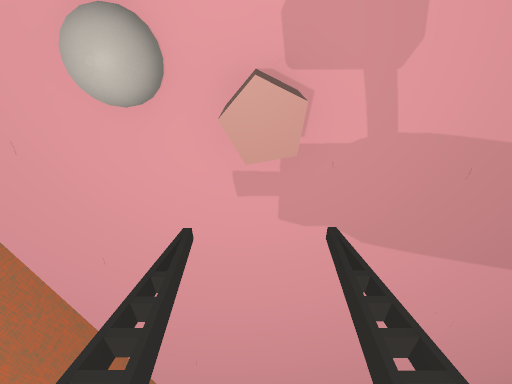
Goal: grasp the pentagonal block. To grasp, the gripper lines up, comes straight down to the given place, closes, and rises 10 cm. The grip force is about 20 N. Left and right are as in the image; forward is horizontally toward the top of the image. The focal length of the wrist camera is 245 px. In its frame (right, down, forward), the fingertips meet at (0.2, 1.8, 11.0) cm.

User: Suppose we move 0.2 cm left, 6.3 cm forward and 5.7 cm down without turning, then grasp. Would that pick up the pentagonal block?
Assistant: No.

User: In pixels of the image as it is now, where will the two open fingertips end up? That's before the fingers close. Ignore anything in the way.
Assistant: (198, 67) and (313, 66)

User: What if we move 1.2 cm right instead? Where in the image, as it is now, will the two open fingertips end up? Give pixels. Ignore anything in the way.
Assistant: (220, 233) and (354, 232)

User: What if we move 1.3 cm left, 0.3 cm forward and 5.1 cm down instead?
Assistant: (190, 175) and (286, 174)

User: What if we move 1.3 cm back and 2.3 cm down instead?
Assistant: (205, 223) and (313, 223)
